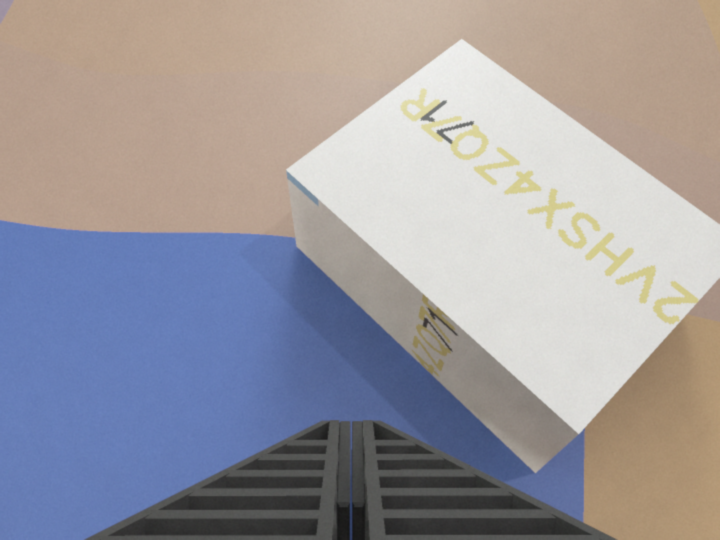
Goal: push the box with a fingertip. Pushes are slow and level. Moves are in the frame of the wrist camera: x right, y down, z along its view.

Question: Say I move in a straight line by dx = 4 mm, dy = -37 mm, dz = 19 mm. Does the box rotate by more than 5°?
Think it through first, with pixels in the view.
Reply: The push goes from (351, 449) to (372, 242).
In the view, it goes mostly up.
The center of mass is at (496, 245). Projected to the push's height, it's at (495, 250).
The push's line passes left of the center of mass.
Pushing up, left of the center of mass, turns it clockwise.
Answer: Yes.
